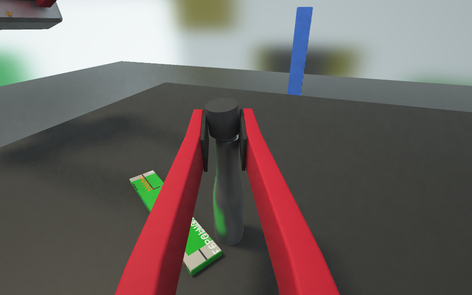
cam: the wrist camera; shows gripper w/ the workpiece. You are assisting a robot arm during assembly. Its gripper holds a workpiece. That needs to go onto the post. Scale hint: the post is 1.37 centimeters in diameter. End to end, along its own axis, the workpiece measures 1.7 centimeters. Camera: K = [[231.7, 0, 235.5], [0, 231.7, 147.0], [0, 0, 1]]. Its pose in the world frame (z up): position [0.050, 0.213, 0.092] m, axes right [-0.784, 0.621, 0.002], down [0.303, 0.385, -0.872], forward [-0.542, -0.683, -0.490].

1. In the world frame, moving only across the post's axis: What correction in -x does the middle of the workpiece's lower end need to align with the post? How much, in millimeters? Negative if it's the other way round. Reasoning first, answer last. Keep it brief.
Move right ≈ 1.3 mm, along [-0.81, 0.58, 0.00]
Move away from the camera ≈ 0.2 mm, along [-0.58, -0.81, 0.00]
x: 1.3 × -0.81 + 0.2 × -0.58 = -1.2 mm
Answer: +1.2
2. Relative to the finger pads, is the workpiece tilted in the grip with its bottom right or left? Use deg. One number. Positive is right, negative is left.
+5
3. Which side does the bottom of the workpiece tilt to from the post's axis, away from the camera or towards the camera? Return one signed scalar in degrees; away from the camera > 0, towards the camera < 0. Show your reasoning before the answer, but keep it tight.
If it were straight, the workpiece would be seen about 65° from end-on
It's seen about 59° from end-on
Its tail end leans 65 - 59 = 6° towards the camera, so its bottom points away from the camera
Answer: +6
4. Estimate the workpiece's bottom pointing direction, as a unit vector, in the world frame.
[-0.13, -0.03, -0.99]
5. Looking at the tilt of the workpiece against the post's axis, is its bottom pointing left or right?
right
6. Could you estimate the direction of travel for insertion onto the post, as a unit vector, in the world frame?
[0.00, 0.00, -1.00]
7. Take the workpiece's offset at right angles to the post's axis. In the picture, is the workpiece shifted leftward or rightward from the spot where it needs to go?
It's shifted leftward.
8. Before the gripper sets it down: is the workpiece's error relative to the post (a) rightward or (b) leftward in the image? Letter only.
b
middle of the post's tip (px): (227, 136)
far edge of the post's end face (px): (227, 131)
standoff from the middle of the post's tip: 3.7 mm
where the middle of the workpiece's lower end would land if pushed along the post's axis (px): (224, 137)
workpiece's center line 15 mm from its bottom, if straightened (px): (224, 106)
